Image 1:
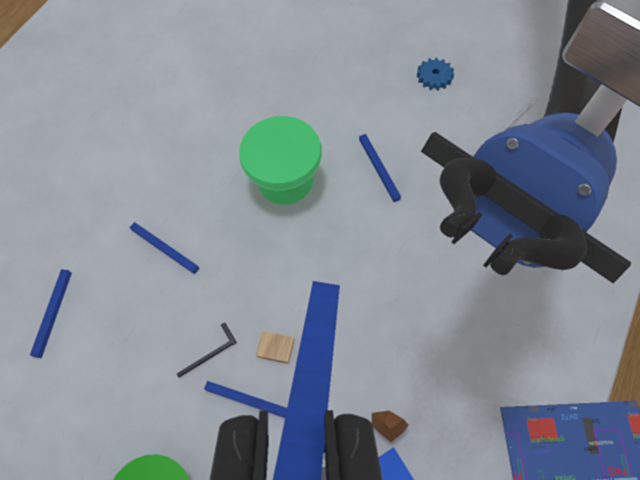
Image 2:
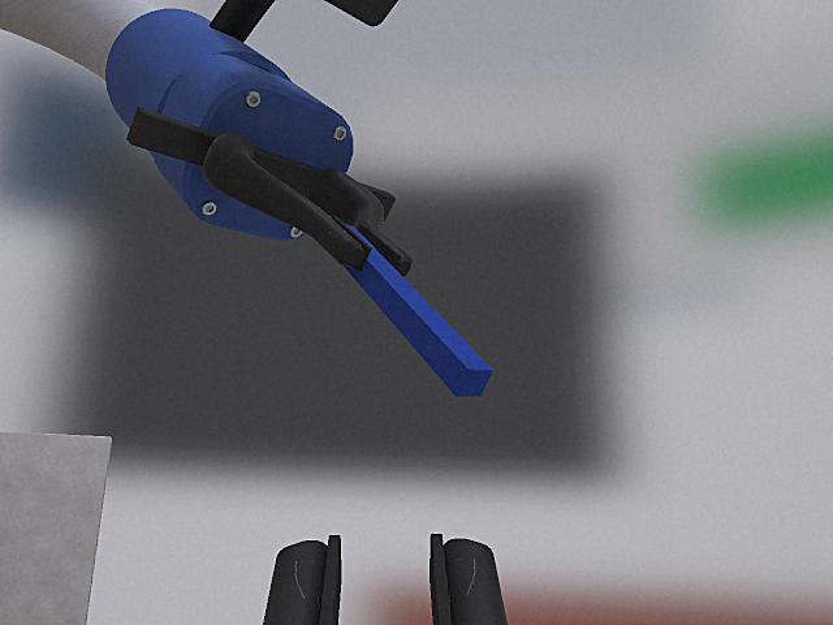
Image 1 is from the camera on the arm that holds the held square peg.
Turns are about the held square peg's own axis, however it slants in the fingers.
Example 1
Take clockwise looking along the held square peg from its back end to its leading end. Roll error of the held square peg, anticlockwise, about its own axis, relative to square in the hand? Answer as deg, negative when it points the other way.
-7.4
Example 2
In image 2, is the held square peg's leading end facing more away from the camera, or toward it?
Toward
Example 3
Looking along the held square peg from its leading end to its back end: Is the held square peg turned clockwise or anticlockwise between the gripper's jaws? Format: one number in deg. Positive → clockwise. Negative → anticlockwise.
-7.4
